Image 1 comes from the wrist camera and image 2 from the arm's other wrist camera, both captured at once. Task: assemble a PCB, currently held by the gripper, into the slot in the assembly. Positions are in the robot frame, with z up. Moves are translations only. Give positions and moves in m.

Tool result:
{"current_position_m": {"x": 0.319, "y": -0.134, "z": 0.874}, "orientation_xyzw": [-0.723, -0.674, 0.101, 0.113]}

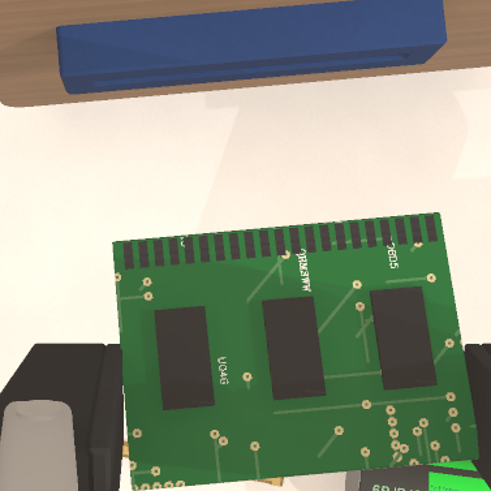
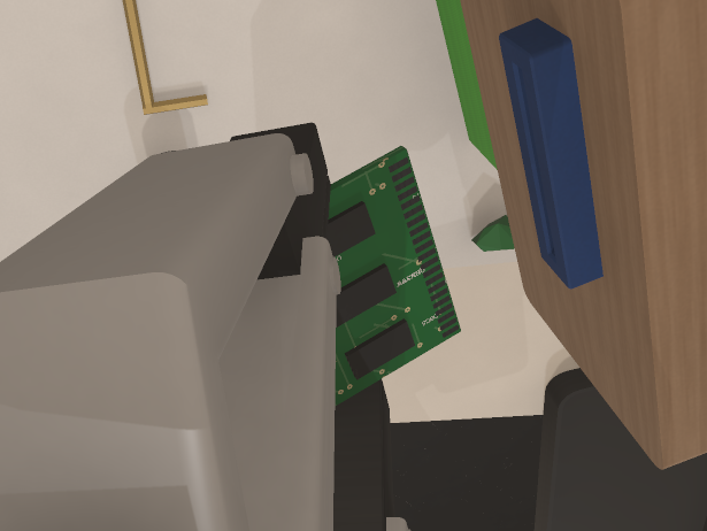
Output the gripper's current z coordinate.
0.874

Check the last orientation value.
[-0.723, -0.674, 0.101, 0.113]

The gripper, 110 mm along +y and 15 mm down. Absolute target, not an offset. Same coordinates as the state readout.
{"x": 0.319, "y": -0.024, "z": 0.859}
